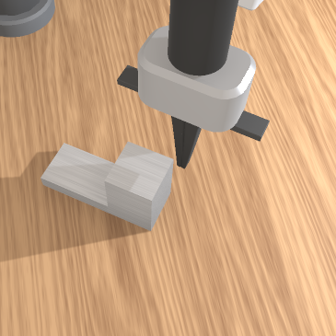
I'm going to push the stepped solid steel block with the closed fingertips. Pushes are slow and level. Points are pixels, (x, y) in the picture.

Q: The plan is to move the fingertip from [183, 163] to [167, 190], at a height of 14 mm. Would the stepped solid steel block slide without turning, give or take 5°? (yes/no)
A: no

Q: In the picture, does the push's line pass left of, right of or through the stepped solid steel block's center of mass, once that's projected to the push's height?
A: Right of it

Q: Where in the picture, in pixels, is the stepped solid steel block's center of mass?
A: [124, 184]
